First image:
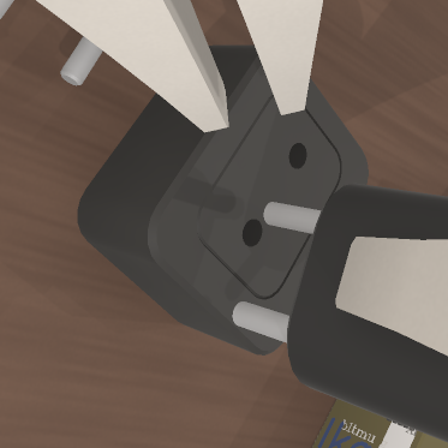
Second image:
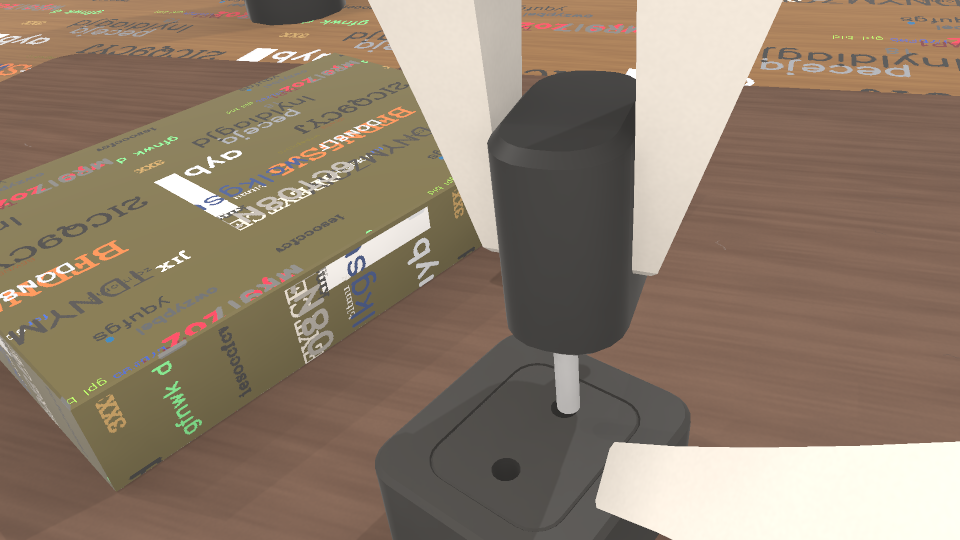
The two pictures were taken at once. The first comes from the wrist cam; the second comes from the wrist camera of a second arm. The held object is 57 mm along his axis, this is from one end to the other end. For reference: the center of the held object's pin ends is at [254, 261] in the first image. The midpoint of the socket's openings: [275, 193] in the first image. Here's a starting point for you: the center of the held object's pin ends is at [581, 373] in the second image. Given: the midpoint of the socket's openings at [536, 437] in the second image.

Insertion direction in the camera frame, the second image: [0.08, 0.82, 0.57]
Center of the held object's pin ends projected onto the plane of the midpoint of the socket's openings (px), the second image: [582, 391]
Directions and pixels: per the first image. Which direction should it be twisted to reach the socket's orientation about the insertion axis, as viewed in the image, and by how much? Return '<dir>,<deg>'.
clockwise,18
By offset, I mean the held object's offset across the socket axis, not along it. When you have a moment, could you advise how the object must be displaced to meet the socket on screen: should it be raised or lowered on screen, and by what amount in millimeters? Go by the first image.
Raised, 14 mm
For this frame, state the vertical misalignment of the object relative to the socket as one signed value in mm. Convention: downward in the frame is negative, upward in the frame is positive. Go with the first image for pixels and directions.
-14 mm
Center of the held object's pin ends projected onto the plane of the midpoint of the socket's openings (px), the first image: [236, 256]
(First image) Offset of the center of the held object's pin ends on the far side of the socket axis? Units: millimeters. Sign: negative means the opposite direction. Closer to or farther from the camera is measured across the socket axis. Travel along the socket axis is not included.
-7
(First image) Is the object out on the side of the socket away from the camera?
No
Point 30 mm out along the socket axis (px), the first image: [400, 216]
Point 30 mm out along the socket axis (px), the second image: [529, 315]
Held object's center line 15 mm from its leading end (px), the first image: [316, 278]
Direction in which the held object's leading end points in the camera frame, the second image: [0.11, 0.81, 0.58]
